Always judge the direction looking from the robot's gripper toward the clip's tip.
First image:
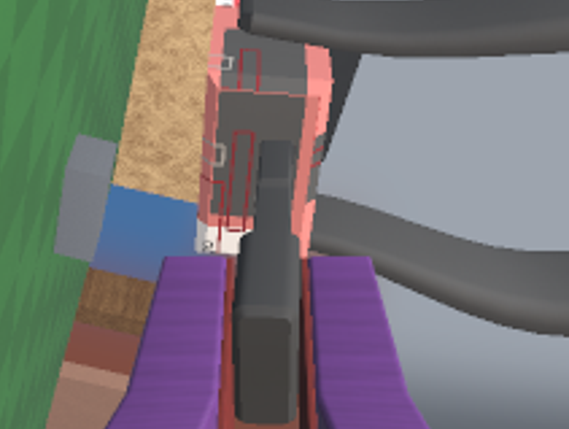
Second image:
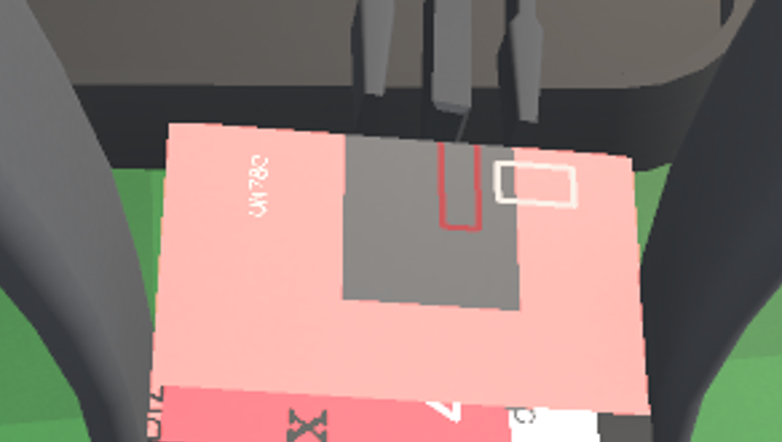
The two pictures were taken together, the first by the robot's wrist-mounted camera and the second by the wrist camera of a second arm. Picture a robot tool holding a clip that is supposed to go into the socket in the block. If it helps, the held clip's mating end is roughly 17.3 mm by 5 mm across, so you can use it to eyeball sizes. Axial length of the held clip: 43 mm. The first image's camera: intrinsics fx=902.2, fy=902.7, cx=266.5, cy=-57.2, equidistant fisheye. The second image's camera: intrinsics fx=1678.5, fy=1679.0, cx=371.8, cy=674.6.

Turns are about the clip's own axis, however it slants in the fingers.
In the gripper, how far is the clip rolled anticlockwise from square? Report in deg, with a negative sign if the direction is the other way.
0
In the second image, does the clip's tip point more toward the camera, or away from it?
toward
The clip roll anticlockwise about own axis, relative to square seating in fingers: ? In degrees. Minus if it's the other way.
0
